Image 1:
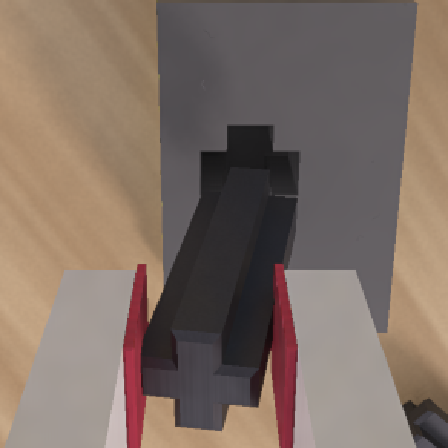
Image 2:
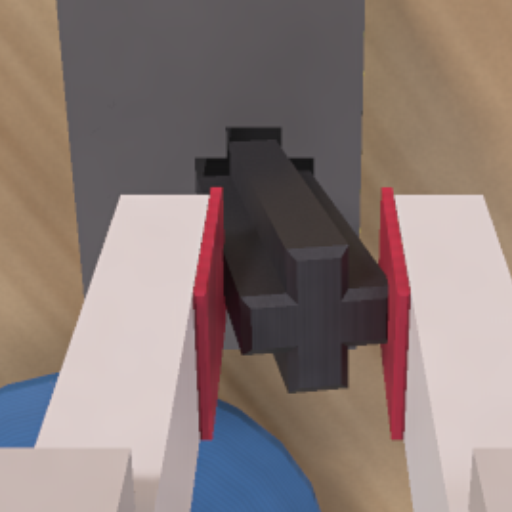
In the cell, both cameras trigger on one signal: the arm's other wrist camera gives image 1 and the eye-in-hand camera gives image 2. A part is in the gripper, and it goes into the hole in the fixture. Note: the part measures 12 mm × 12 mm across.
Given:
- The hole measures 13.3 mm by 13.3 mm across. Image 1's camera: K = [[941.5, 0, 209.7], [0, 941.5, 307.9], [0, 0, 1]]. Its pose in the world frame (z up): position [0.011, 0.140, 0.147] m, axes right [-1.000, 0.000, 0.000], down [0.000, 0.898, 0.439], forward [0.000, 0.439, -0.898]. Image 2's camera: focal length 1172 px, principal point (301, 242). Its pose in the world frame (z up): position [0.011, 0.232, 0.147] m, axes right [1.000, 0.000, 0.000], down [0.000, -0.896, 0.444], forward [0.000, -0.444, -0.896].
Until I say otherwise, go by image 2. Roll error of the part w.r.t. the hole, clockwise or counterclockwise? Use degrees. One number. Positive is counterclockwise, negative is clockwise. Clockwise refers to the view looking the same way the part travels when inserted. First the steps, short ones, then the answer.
Across its tip, its midline runs from (203, 197) to (301, 191)
Matched to the hole, that would run from (203, 197) to (301, 191)
So it's rolled about 0°
=> 0
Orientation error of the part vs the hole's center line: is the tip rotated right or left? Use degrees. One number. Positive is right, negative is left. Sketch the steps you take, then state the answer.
Tip at (253, 194)
30 mm back along its center line: (304, 293)
If it were straight, that would be at (239, 342)
The difference has a component of 59.4 px right
At about 12.16 px/mm, that's 59.4 / 12.16 = 4.9 mm
Its back end leans asin(4.9 / 30) = 9° that way, so its tip points left
=> -9
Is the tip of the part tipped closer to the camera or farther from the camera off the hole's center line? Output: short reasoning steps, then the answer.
Tip at (253, 194)
30 mm back along its center line: (304, 293)
If it were straight, that would be at (239, 342)
The difference has a component of 49.1 px closer to the camera
At about 10.55 px/mm, that's 49.1 / 10.55 = 4.7 mm
Its back end leans asin(4.7 / 30) = 9° that way, so its tip points farther from the camera
=> Farther
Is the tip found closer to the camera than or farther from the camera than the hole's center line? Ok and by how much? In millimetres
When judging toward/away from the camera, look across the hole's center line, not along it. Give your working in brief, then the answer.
Image 2: tip at (253, 194), hole at (254, 182)
Image 1: tip at (250, 208), hole at (249, 173)
Let g be the gap along the axis, d the offset away from image 2's camera, and s the offset to the right in image 2
s ≈ -0.1 mm
In image 2 it looks 1.2 mm out along the axis: 0.4 g + 0.92 d = 1.2
In image 1 it looks 4.4 mm out along the axis: 0.31 g - 0.92 d - 0.22 s = 4.4
Solving: g = 7.9 mm, d = -2.1 mm
=> Closer, 2.1 mm
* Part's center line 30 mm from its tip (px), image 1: (208, 346)
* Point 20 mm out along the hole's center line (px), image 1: (256, 227)
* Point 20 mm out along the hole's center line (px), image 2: (247, 264)
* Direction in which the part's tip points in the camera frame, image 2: [-0.18, -0.31, 0.93]
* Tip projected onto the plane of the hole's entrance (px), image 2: (255, 165)
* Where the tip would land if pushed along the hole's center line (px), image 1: (248, 188)
